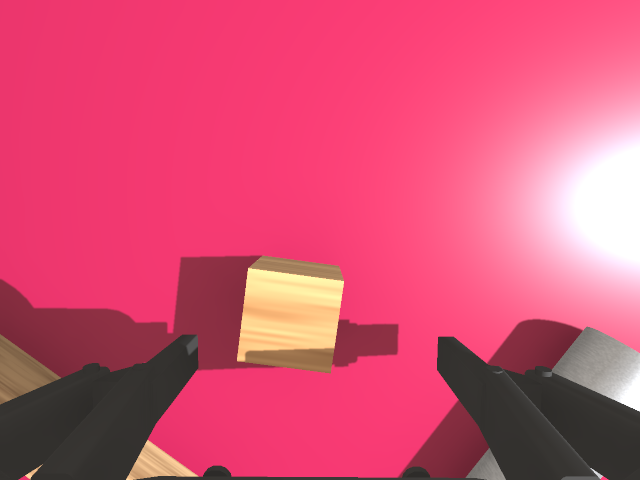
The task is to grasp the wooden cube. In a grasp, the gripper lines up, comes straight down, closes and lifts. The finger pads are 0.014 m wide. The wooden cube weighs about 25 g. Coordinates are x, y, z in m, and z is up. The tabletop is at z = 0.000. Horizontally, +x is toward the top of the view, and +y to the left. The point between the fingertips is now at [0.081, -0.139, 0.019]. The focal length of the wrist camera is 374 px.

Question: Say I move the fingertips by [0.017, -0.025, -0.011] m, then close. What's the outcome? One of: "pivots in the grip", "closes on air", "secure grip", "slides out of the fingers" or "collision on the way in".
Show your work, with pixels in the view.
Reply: Open fingertips: [263, 305] and [488, 306]
Their height above the table: 0.008 m
Way in: a finger hits the wooden cube at [252, 343].
Answer: collision on the way in
